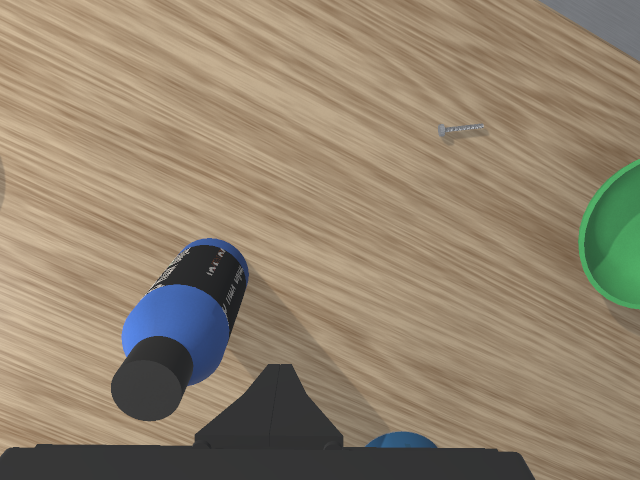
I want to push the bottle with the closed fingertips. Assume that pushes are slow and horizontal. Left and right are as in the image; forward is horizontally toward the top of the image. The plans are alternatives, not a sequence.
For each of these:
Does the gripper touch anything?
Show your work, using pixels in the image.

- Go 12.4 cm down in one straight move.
Path of the gripper's tip: (280, 372) to (293, 261)
Height above the table: 14.5 cm to 2.1 cm
After 6.0 cm, the body of the gripper hits the bottle at (155, 362).
Answer: Yes

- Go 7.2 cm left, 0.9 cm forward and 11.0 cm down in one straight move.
Path of the gripper's tip: (280, 372) to (165, 255)
Height above the table: 14.5 cm to 3.5 cm
After 5.7 cm, a finger hits the bottle at (164, 366).
Answer: Yes

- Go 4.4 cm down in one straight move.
Path of the gripper's tip: (280, 372) to (286, 320)
Height above the table: 14.5 cm to 10.1 cm
Nothing is in the way.
Answer: No

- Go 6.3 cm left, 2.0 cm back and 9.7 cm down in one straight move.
Path of the gripper's tip: (280, 372) to (180, 311)
Height above the table: 14.5 cm to 4.8 cm
After 5.2 cm, a finger hits the bottle at (180, 391).
Answer: Yes
